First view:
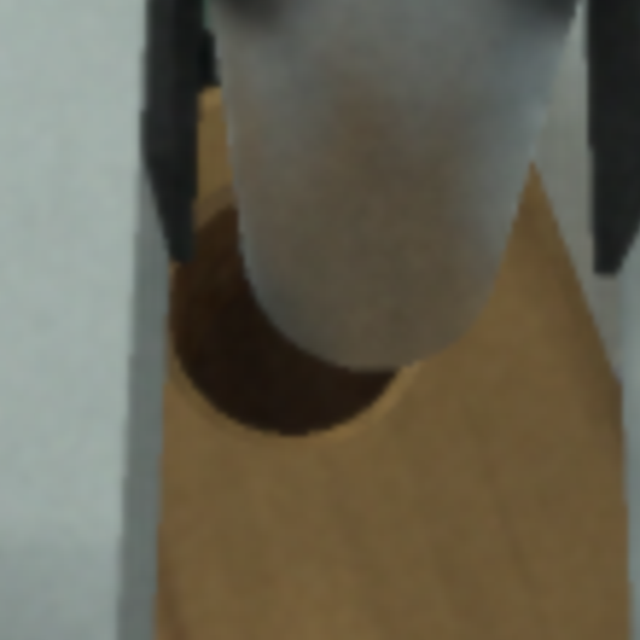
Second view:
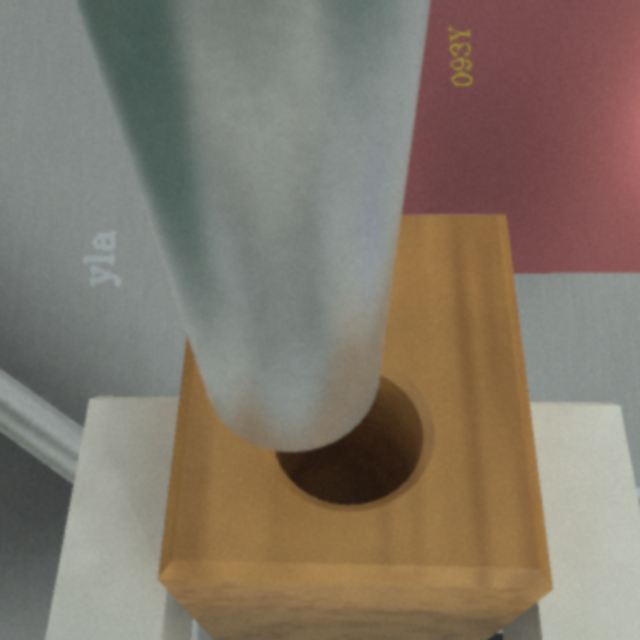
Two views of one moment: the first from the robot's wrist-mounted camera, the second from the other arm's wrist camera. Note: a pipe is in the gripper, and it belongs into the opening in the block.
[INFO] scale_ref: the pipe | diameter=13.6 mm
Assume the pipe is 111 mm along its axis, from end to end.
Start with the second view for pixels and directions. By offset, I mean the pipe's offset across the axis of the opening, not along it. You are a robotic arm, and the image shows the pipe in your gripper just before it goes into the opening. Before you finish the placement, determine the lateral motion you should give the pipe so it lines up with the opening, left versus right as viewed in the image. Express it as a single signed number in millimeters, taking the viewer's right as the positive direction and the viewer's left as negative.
+5 mm

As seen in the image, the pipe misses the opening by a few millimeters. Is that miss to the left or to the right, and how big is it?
To the left, 5 mm
